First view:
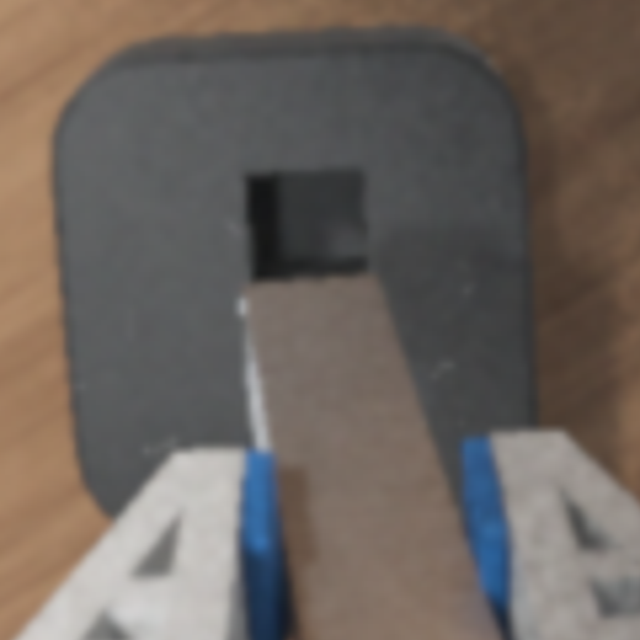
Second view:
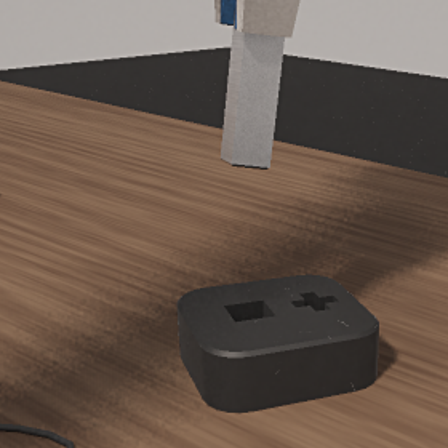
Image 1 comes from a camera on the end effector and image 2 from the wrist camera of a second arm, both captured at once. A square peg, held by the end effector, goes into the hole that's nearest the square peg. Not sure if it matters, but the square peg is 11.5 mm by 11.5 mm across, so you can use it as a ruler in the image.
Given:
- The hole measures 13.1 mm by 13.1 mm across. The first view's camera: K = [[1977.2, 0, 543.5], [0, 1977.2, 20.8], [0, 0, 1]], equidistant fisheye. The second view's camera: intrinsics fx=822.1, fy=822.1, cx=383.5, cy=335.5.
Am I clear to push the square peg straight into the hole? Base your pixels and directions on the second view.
Not yet. Tilt the square peg's rear end 8° left and 8° closer to the camera, pivoting on its tip. Shift the square peg 1.0 mm closer to the camera. Then guide it straight in.

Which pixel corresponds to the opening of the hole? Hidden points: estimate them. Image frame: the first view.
[307, 229]

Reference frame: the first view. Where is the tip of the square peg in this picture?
[311, 337]

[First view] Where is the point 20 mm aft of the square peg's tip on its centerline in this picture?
[337, 442]

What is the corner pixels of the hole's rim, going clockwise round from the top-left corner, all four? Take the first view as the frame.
[243, 173], [363, 167], [370, 284], [251, 290]

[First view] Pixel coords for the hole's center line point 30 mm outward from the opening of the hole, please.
[303, 292]

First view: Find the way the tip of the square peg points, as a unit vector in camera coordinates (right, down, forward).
[-0.20, -0.26, 0.94]

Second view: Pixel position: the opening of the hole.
[249, 310]

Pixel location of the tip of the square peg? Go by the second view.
[244, 165]

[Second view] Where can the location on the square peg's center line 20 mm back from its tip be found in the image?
[252, 95]

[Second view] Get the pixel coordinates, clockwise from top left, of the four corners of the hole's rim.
[223, 305], [263, 300], [276, 315], [235, 322]

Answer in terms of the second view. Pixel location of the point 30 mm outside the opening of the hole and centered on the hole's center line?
[246, 219]

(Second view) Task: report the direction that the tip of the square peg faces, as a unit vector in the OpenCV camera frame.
[-0.15, 0.95, 0.28]

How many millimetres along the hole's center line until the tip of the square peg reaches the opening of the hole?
46.3 mm

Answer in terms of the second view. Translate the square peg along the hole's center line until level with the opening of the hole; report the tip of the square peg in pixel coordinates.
[249, 309]

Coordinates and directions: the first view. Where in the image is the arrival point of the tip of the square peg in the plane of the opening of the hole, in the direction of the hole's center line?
[315, 230]
